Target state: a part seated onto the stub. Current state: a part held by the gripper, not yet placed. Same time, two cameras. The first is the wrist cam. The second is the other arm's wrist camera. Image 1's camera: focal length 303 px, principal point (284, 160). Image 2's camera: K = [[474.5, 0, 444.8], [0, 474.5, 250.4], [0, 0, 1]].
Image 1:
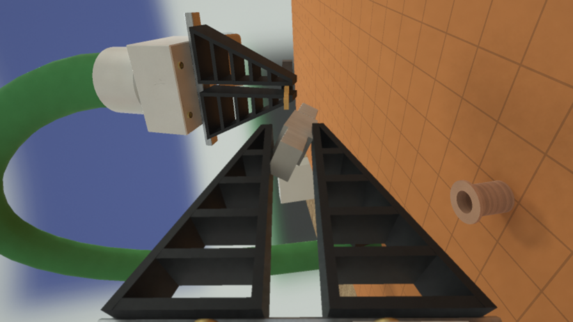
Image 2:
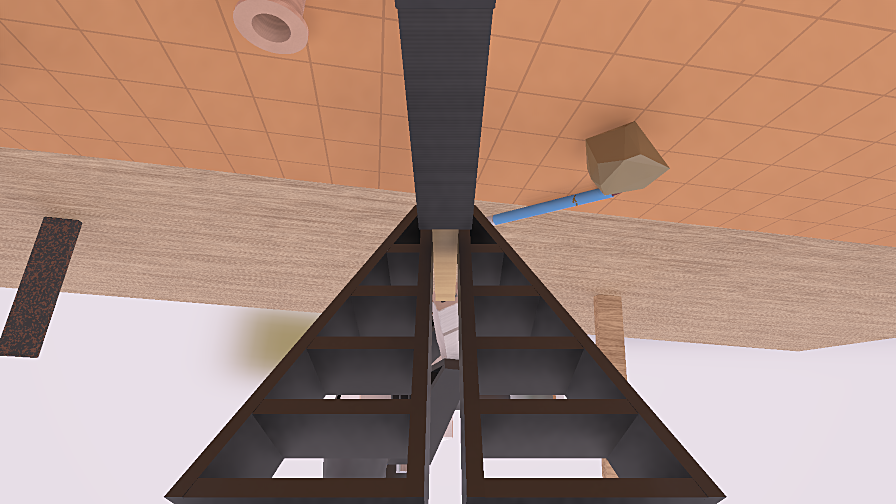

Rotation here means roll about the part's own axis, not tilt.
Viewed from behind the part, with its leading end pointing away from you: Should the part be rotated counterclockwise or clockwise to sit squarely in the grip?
Counterclockwise
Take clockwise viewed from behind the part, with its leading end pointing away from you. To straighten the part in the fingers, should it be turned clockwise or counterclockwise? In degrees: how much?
Counterclockwise, 25 deg
